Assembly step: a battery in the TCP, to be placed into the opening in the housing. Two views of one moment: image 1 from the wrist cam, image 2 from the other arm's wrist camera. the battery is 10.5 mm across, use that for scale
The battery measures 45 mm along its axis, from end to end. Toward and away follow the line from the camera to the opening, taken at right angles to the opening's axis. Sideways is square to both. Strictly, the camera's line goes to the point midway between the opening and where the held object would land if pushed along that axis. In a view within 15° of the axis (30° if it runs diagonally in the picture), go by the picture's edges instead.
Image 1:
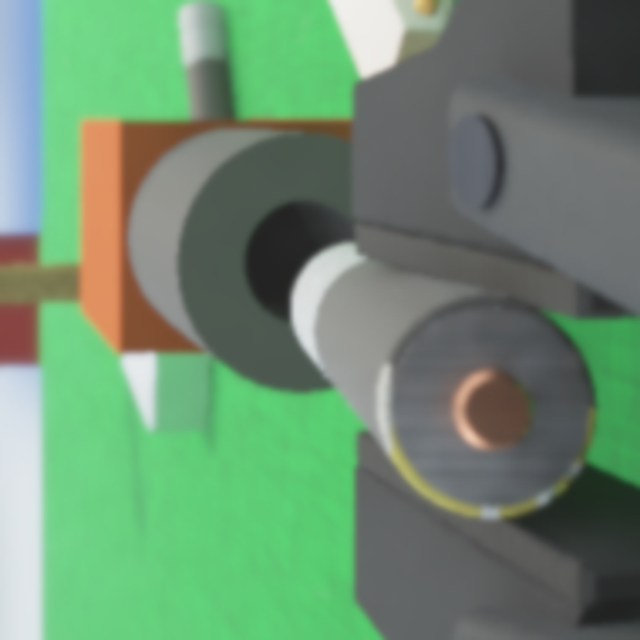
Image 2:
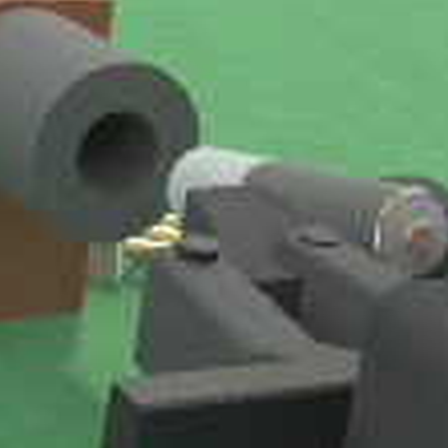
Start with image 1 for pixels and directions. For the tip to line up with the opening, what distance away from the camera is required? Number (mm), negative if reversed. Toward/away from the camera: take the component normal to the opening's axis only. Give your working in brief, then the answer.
Image 1: tip at (357, 308), opening at (304, 262)
Image 2: tip at (201, 188), opening at (117, 153)
Let g be the gap along the axis, d the offset away from image 1's camera, and s the offset downward in image 1
s ≈ 2.0 mm
In image 1 it looks 5.2 mm out along the axis: 0.3 g + 0.95 d - 0.02 s = 5.2
In image 2 it looks 11.2 mm out along the axis: 0.55 g + 0.11 d - 0.83 s = 11.2
Solving: g = 23.8 mm, d = -2.0 mm
Final answer: +2.0
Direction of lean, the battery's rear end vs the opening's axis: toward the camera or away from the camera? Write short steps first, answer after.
Tip at (357, 308)
30 mm back along its center line: (431, 363)
If it were straight, that would be at (523, 381)
The difference has a component of 88.4 px toward the camera
At about 16.33 px/mm, that's 88.4 / 16.33 = 5.4 mm
Its rear end leans asin(5.4 / 30) = 10° that way, so its tip points away from the camera
Final answer: Toward
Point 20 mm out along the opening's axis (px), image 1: (372, 288)
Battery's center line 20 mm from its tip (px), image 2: (291, 208)
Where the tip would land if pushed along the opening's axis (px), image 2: (112, 135)
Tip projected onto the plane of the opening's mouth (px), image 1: (278, 274)
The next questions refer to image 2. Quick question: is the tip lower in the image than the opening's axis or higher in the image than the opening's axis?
Higher
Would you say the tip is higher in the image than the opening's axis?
Yes
